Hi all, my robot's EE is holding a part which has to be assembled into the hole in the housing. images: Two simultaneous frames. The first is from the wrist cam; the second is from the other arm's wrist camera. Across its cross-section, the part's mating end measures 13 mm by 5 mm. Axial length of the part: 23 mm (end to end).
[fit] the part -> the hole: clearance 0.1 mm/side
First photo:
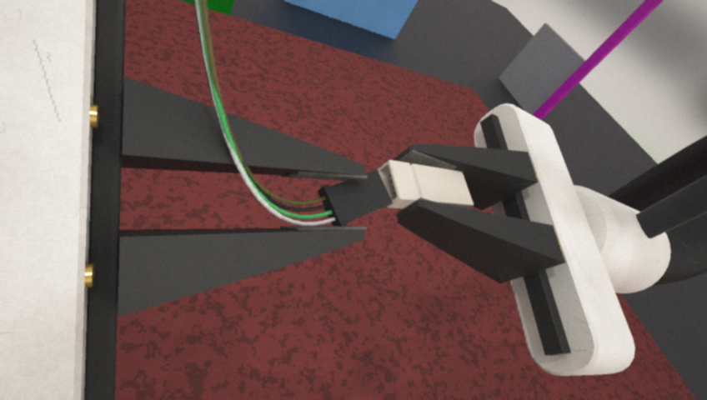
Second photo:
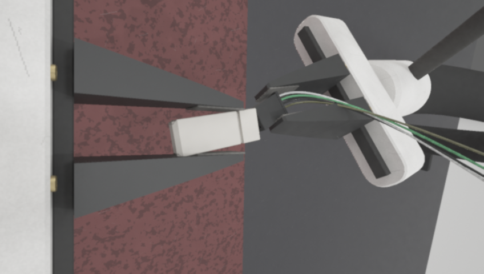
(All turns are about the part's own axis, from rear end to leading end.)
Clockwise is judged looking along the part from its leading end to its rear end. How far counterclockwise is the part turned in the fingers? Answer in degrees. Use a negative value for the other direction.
-16.2

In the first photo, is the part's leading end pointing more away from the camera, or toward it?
away

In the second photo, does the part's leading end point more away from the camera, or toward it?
toward

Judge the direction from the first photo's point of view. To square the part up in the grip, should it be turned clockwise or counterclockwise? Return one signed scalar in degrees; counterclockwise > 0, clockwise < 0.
-16.2
